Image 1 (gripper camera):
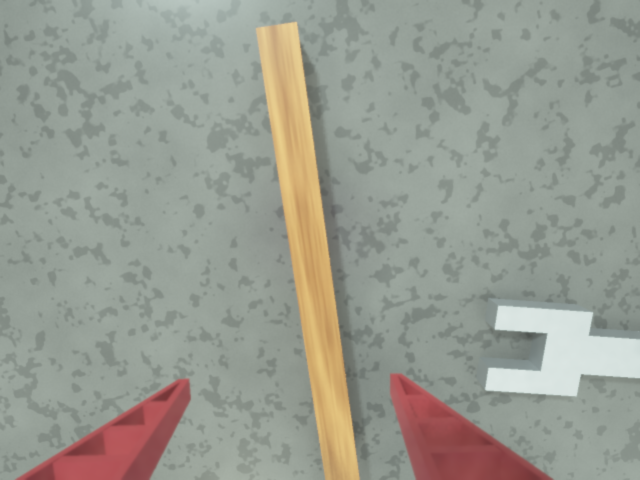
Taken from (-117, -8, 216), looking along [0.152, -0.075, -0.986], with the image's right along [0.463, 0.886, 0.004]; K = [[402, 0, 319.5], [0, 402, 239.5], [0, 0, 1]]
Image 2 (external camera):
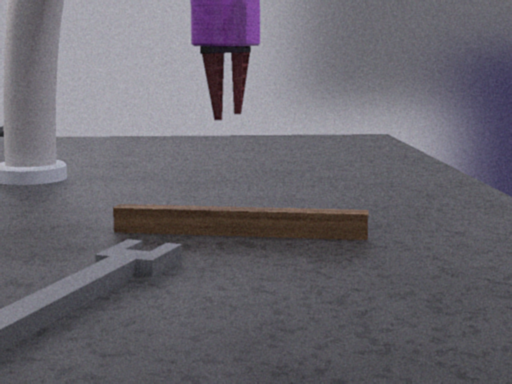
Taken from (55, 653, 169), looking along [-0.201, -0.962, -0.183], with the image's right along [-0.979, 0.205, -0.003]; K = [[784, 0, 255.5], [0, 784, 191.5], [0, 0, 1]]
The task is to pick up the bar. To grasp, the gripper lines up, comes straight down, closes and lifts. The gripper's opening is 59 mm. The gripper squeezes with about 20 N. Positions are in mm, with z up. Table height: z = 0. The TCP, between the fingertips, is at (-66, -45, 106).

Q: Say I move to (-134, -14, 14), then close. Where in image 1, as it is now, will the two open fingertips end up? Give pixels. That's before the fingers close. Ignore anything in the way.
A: (232, 147) and (352, 144)

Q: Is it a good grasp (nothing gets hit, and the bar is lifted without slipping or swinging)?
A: Yes
